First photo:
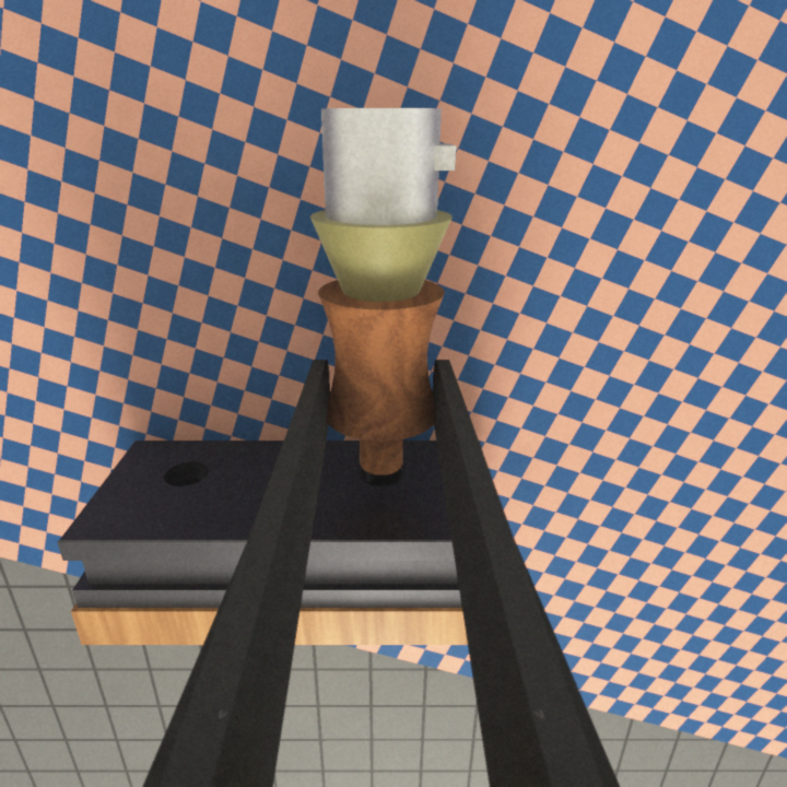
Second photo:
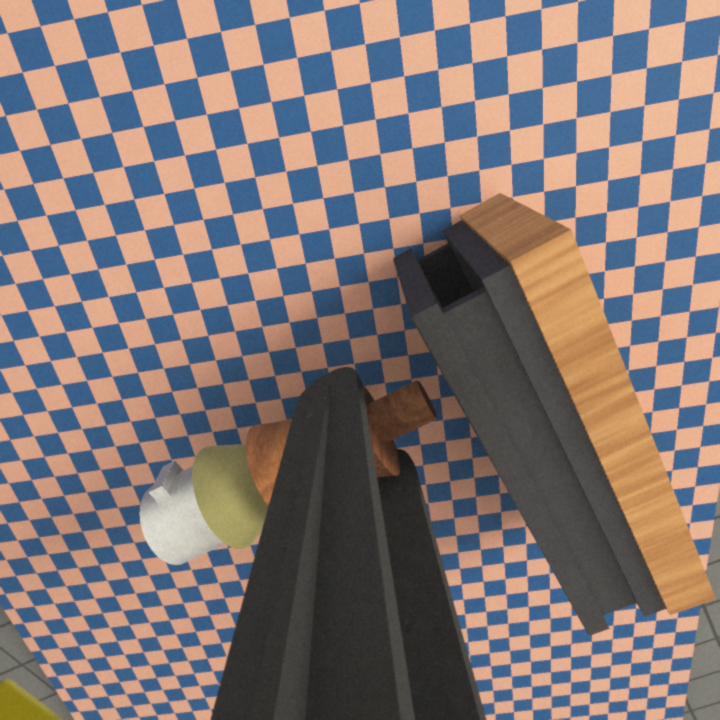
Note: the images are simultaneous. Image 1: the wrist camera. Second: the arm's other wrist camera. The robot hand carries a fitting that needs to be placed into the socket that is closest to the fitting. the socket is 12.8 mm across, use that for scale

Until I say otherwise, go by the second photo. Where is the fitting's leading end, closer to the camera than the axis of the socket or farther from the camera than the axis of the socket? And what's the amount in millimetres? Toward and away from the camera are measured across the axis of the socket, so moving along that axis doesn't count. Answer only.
Closer, 6.7 mm
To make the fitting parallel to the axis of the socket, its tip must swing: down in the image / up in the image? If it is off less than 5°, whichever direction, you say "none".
none
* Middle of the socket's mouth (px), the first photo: (381, 473)
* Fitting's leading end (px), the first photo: (381, 463)
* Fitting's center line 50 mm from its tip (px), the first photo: (381, 289)
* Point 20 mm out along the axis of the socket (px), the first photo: (381, 414)
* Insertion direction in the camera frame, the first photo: [0.00, 0.90, 0.43]
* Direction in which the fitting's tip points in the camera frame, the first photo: [0.00, 0.90, 0.43]
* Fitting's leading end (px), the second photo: (427, 399)
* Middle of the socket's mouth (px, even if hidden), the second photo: (450, 372)
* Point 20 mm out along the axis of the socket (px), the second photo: (389, 403)
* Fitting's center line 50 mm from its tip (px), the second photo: (275, 472)
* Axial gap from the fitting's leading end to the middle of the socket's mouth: 8.6 mm
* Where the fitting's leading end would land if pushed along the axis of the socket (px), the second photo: (455, 385)
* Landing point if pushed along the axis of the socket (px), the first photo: (381, 488)
